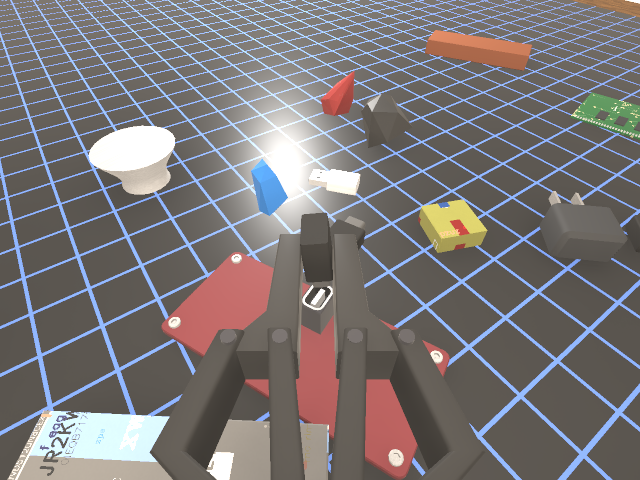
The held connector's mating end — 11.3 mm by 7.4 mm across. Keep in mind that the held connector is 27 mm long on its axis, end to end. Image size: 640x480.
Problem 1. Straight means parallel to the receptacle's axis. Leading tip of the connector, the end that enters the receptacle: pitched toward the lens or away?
Toward the lens
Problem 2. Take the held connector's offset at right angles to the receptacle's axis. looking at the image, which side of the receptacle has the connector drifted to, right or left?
right
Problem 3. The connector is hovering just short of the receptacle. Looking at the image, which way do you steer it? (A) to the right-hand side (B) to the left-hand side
B
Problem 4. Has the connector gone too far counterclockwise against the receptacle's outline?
Yes
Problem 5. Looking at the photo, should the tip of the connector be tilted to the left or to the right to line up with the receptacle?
To the left.
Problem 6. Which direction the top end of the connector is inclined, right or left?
It is inclined to the left.
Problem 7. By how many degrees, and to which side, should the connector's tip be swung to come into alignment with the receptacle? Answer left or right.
6 degrees, left
